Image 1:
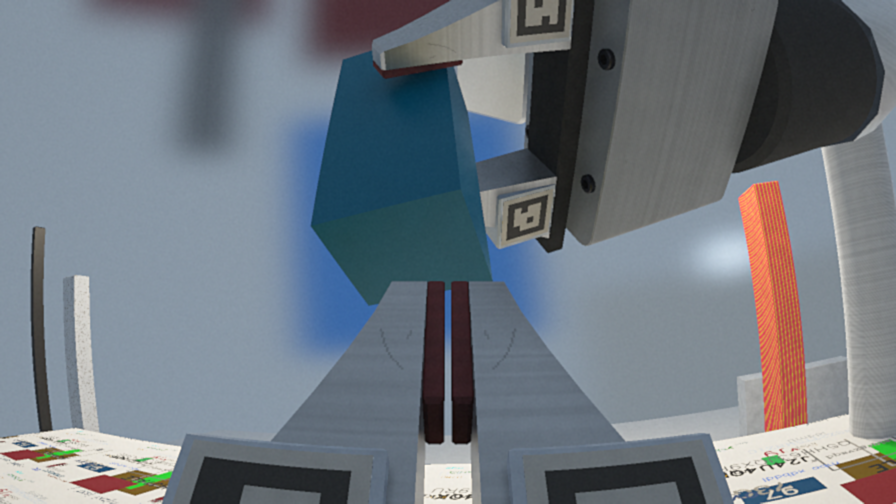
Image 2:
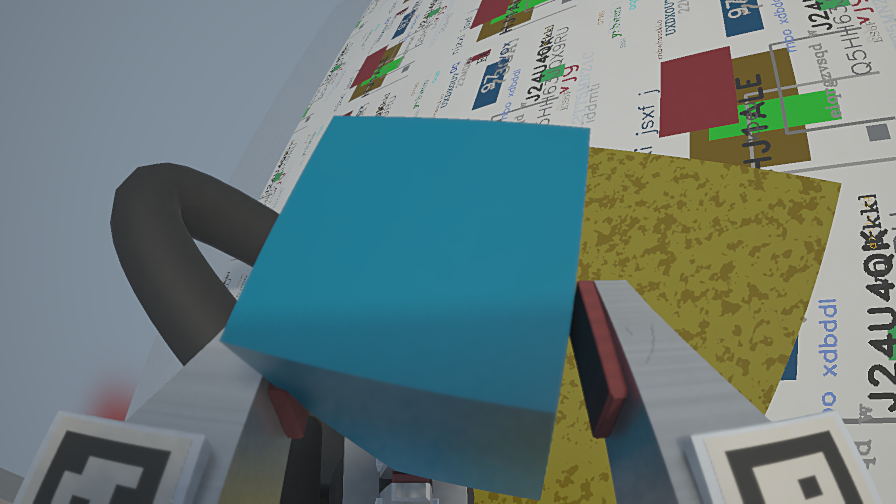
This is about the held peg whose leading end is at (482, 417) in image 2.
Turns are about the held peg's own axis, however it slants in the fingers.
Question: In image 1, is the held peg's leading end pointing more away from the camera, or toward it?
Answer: toward

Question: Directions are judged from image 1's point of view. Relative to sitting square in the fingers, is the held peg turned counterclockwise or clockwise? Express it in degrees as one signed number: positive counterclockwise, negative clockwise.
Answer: +14

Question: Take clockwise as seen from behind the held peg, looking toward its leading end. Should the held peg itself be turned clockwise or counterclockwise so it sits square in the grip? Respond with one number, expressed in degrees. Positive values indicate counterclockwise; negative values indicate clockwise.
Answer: +14
